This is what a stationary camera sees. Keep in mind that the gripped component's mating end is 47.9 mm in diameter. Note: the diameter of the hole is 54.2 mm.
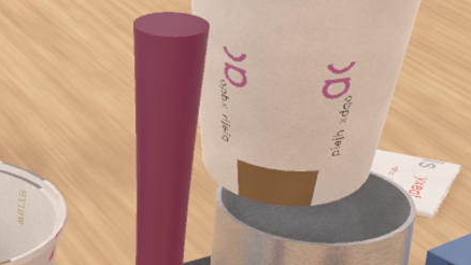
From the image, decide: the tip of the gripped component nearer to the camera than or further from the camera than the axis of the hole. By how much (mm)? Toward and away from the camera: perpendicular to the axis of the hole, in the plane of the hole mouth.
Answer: 3 mm further

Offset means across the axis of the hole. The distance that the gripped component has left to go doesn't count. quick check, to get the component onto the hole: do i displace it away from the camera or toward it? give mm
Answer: toward the camera, 3 mm

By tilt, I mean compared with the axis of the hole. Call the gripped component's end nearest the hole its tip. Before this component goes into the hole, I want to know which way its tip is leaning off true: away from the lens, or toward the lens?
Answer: Away from the lens

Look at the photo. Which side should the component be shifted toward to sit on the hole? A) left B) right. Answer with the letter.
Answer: B

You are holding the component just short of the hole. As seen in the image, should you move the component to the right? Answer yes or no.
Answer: Yes

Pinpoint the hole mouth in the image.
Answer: (314, 199)

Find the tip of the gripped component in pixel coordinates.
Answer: (286, 158)

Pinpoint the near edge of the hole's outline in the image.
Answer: (311, 242)

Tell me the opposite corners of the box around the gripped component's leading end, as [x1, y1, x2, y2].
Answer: [202, 115, 370, 205]

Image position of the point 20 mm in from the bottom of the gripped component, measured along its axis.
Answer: (292, 98)

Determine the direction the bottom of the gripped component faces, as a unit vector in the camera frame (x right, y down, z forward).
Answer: [0.02, 0.78, 0.62]

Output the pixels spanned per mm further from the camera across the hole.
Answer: 1.5

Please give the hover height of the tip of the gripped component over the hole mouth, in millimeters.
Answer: 11

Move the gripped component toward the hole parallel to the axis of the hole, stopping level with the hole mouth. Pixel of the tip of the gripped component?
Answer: (282, 192)

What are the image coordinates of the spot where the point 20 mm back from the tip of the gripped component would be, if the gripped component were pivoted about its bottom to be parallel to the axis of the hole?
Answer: (292, 93)

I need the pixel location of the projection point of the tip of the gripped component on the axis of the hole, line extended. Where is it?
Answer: (318, 165)

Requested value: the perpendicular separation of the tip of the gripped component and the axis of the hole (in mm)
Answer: 10
